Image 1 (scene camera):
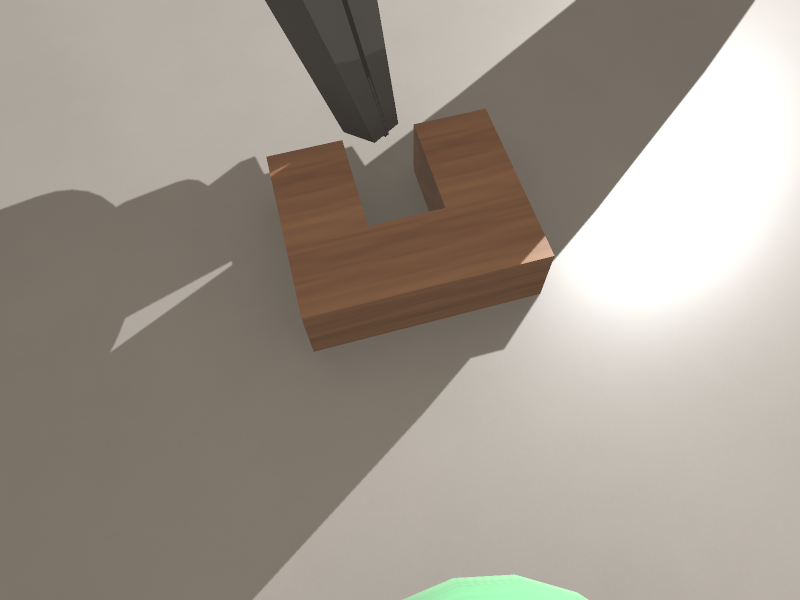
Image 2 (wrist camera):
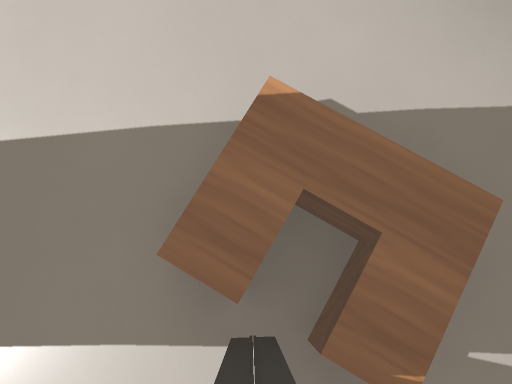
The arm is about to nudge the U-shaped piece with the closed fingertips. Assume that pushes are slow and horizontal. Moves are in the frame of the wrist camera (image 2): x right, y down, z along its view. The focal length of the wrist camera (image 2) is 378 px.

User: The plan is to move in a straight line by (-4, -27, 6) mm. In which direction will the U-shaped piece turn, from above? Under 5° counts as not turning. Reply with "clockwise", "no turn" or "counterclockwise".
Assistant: clockwise

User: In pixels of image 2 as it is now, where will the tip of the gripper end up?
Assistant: (240, 259)

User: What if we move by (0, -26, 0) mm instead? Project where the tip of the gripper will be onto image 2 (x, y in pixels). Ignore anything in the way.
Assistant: (253, 266)
